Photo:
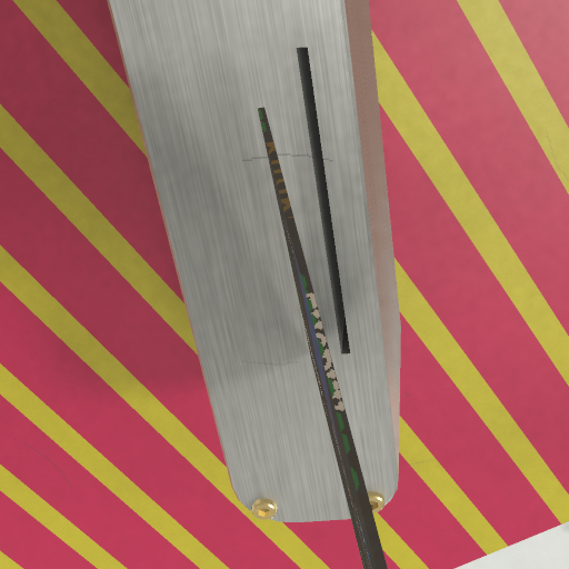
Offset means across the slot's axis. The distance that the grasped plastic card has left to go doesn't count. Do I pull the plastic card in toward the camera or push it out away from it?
Pull it in toward the camera, 1.9 mm.
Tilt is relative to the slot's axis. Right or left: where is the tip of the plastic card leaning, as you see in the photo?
left
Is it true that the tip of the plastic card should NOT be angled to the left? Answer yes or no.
yes
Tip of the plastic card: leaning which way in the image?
Left
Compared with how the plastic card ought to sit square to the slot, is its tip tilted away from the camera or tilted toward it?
Toward it
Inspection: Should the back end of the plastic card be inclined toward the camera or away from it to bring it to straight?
The back end should be inclined 11° toward the camera.
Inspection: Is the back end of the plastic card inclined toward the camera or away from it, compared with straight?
The back end is inclined 11° away from the camera.
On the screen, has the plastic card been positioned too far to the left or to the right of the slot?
It has been positioned too far to the left.
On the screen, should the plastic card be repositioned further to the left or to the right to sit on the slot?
It should be repositioned further to the right.
